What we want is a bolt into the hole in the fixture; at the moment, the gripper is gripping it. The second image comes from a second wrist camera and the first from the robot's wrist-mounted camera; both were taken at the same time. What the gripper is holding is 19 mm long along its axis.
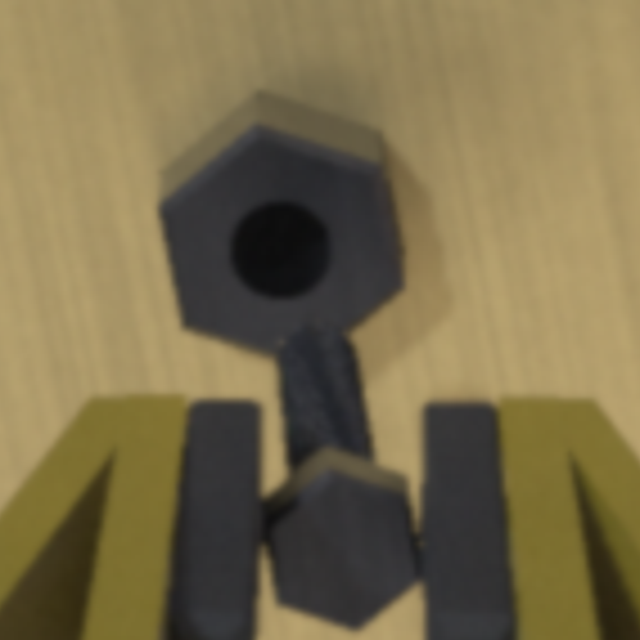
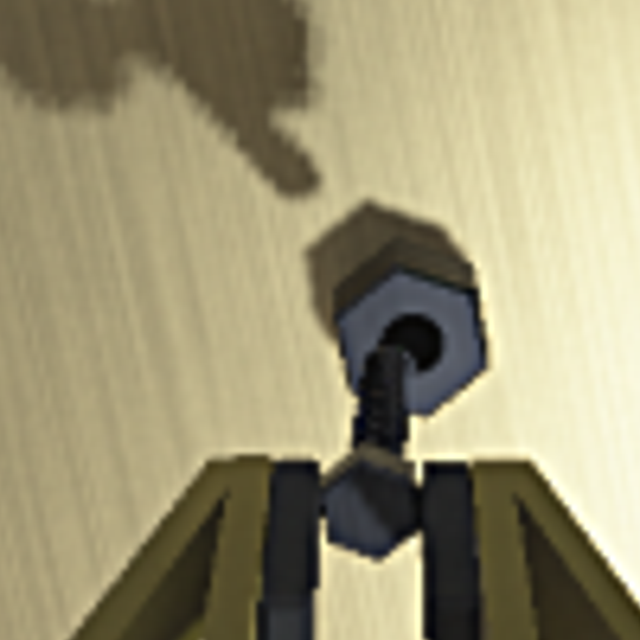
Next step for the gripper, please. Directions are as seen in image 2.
Tilt the bolt's back end 3° to the right, pivoting on its tip. Move the bolt 1.4 mm to the right and 1.6 mm away from the viewer. Then push it straight in.

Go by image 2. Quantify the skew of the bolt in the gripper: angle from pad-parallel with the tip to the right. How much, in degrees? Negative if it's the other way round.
3

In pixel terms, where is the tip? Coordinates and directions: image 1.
[316, 359]

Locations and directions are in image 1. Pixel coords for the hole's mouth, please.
[280, 250]

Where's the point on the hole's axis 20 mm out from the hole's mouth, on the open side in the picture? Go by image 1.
[270, 425]

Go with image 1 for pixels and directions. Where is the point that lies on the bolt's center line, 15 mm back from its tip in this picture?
[337, 505]

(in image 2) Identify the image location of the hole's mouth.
[412, 344]

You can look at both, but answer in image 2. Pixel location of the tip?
[388, 369]

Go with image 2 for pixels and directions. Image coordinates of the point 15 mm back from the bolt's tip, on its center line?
[374, 477]

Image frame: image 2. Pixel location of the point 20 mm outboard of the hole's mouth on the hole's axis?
[417, 481]

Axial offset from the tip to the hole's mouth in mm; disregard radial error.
8.2 mm

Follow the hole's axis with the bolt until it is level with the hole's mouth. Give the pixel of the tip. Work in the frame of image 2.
[387, 318]

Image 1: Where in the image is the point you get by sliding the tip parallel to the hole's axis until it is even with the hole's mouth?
[318, 291]
